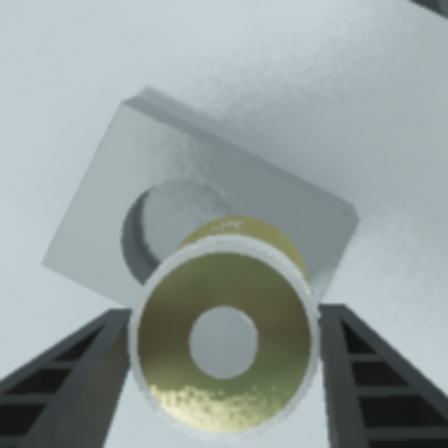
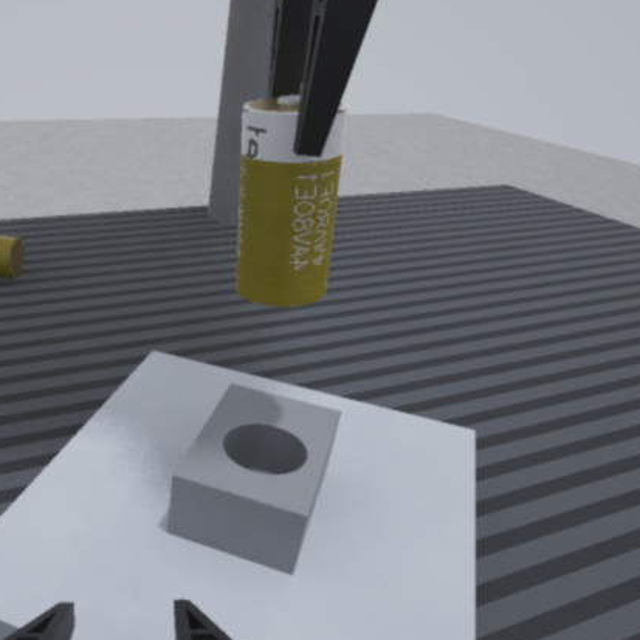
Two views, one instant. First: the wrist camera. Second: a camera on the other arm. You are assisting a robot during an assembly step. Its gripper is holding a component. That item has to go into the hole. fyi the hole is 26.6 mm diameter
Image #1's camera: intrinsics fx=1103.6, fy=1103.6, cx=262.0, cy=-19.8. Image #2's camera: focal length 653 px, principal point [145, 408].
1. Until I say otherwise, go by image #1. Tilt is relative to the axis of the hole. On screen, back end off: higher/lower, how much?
Higher, 5°
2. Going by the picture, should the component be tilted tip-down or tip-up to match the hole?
tip-up
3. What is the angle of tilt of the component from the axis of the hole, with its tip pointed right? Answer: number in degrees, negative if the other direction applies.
0
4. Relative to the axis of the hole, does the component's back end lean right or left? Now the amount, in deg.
0 degrees
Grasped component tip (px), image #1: [237, 289]
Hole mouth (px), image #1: [180, 239]
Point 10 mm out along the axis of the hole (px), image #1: [176, 248]
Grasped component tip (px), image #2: [280, 289]
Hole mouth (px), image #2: [264, 448]
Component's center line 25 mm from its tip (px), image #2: [287, 203]
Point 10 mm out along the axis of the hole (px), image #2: [269, 421]
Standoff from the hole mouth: 47.3 mm
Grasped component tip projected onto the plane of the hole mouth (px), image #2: [256, 421]
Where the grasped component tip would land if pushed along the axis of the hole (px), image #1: [246, 241]
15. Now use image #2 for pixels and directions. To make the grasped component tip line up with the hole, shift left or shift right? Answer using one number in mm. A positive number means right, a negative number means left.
+4.0
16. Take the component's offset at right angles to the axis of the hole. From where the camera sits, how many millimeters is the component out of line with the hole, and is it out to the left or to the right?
4.0 mm, to the left
